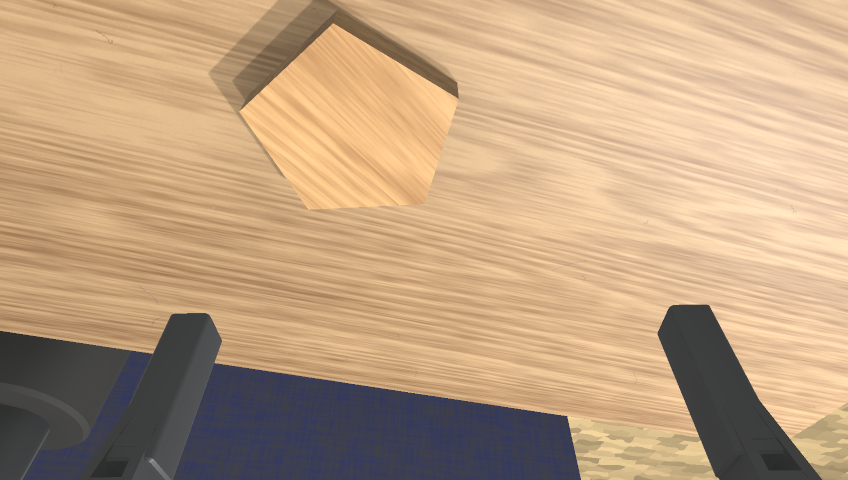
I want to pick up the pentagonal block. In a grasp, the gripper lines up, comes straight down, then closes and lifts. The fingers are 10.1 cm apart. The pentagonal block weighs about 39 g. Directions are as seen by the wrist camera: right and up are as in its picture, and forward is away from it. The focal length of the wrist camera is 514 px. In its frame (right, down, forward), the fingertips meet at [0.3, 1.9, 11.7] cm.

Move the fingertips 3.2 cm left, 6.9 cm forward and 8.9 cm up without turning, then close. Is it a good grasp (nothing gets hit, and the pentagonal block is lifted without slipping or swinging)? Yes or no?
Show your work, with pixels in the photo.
Open fingertips: [204, 49] and [482, 41]
Their height above the table: 0.9 cm
Way in: clear.
The fingers overlap it by 0.5 cm from their tips.
They meet a corner or a slope.
That's too steep for friction to hold.
Answer: No

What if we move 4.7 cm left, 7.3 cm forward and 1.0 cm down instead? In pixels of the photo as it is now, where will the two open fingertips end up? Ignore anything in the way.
[168, 320] and [440, 316]

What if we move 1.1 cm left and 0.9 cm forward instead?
[184, 321] and [598, 314]
